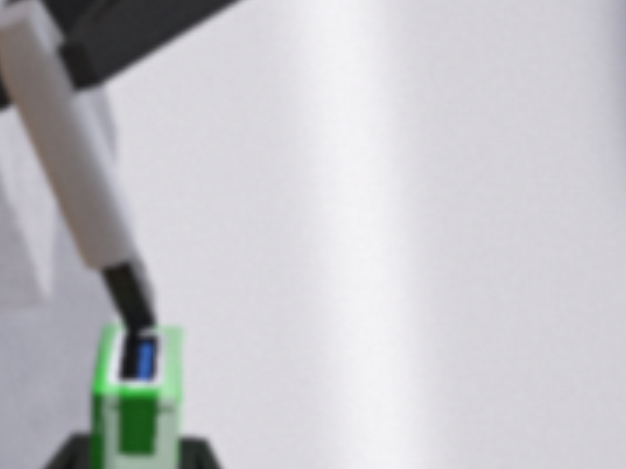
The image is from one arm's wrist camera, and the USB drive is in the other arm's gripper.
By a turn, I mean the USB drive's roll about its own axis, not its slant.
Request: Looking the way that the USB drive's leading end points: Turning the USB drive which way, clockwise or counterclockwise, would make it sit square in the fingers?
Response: Clockwise
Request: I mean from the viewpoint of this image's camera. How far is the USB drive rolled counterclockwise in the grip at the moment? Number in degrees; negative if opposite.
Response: 22.2
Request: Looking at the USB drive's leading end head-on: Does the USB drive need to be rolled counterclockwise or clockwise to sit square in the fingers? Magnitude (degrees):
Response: Counterclockwise, 22.2°
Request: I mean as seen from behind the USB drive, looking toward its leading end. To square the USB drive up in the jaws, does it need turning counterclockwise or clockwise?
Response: Clockwise
